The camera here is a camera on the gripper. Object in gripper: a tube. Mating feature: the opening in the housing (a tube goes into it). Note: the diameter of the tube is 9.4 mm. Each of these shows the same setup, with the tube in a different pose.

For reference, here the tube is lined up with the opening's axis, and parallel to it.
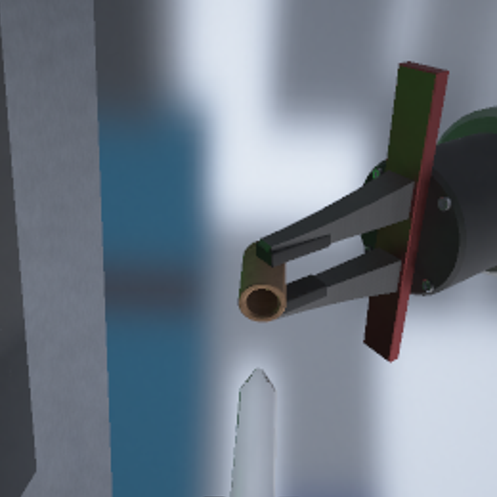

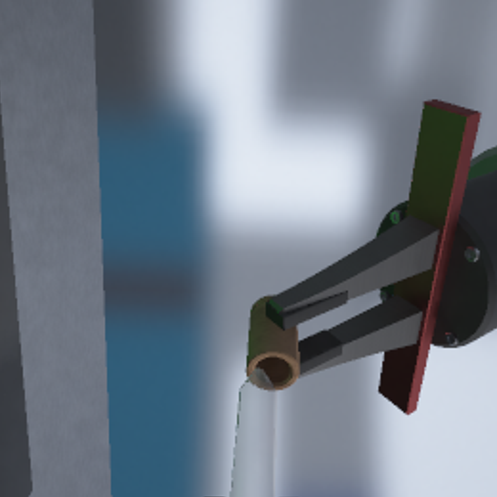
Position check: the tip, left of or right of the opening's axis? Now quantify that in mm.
left, 3.8 mm
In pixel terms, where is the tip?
(258, 371)

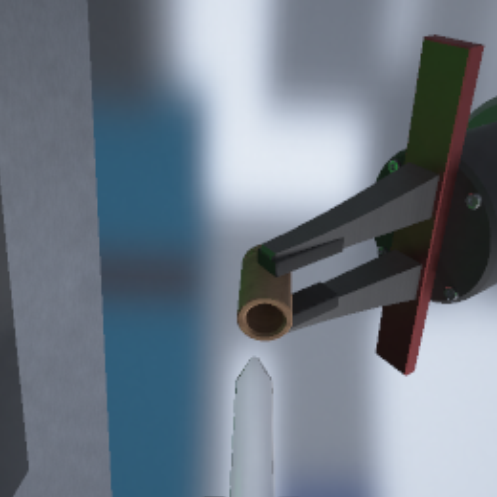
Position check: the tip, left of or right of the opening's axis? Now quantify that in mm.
left, 2.3 mm
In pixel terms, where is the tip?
(254, 359)

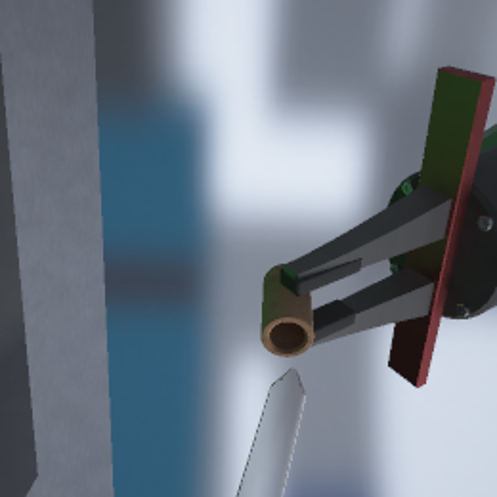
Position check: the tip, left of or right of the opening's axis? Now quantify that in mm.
right, 1.4 mm
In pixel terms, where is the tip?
(293, 371)

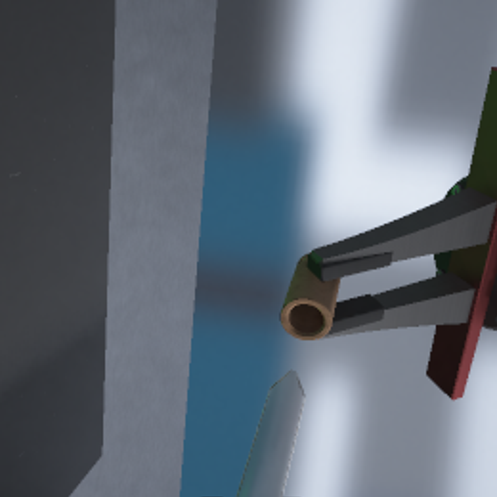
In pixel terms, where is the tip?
(292, 373)

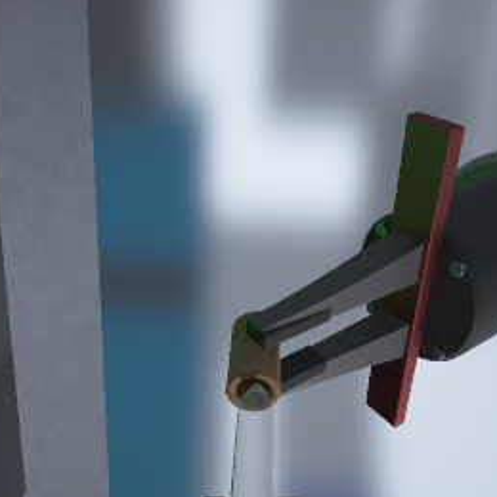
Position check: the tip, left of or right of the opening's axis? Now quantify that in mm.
right, 1.0 mm
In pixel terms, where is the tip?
(257, 387)

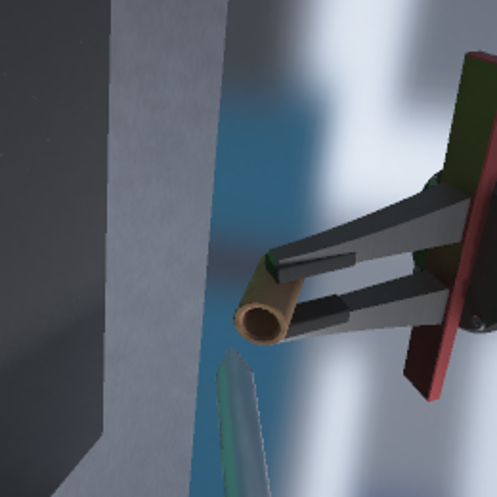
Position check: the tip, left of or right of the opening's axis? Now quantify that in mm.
left, 4.2 mm
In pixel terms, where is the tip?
(231, 351)

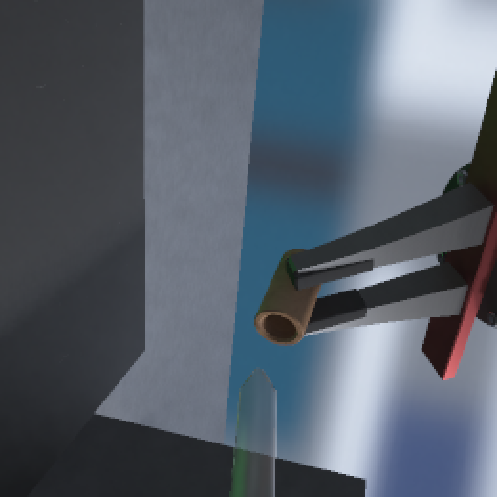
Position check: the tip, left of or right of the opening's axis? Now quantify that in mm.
left, 0.6 mm
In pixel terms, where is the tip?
(258, 371)
